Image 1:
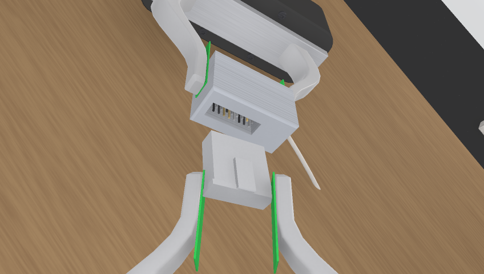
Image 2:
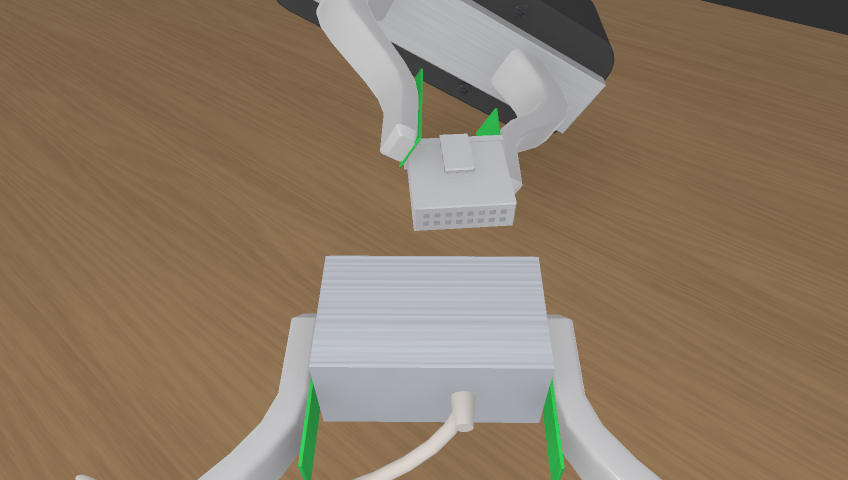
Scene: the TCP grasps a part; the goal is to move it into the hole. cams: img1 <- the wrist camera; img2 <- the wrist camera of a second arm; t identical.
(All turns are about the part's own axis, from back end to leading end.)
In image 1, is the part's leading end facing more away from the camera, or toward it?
away
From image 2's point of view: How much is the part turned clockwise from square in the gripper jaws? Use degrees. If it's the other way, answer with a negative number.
-30
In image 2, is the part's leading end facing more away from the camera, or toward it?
toward
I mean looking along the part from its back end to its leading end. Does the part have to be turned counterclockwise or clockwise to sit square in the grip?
counterclockwise
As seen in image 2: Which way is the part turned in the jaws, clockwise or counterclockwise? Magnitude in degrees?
counterclockwise, 30°
